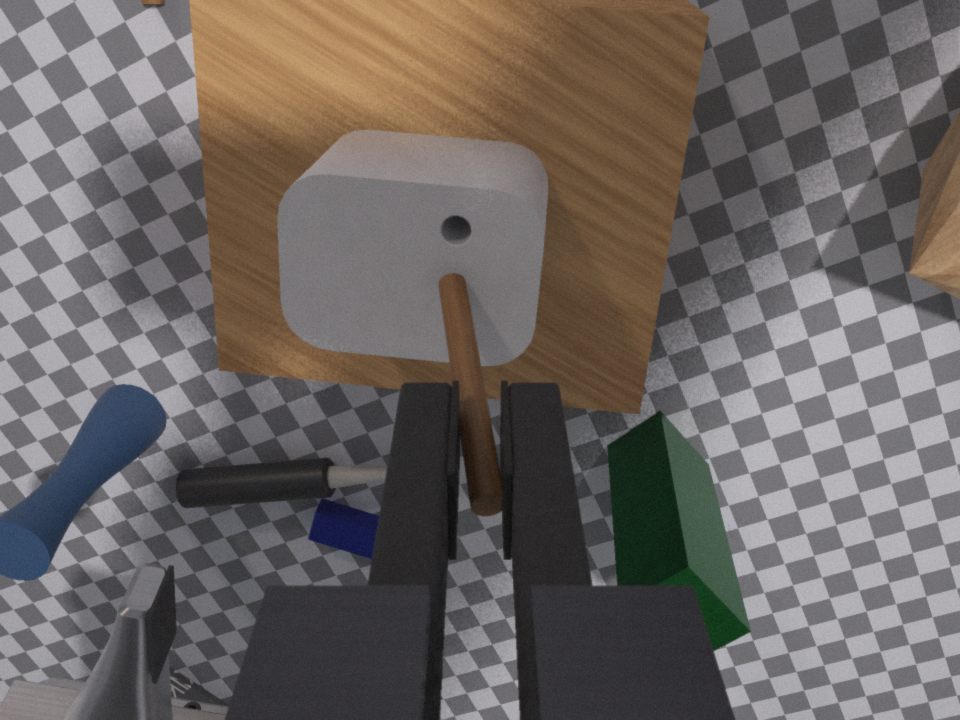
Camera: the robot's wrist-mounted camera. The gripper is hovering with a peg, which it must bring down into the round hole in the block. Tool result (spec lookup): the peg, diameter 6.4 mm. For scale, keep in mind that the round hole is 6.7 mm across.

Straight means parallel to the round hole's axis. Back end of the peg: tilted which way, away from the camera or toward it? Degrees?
Away from the camera, 13.2°
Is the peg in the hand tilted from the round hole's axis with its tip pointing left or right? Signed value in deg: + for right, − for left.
-17.0
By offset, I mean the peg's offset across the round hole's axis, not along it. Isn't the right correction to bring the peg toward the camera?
Yes
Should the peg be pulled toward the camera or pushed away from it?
pulled
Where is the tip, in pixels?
(452, 284)
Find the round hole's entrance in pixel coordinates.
(456, 230)
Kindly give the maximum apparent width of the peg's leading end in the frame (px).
28 px
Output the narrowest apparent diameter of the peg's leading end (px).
21 px
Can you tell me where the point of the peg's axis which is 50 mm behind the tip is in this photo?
(479, 454)
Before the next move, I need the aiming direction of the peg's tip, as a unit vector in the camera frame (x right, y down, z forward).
[-0.13, -0.70, 0.71]
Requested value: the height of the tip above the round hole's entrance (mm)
1 mm
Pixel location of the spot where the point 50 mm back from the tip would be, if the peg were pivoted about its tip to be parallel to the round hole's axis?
(418, 391)
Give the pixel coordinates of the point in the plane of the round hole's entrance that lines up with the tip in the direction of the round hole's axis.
(453, 281)
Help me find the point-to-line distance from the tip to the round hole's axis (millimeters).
12 mm
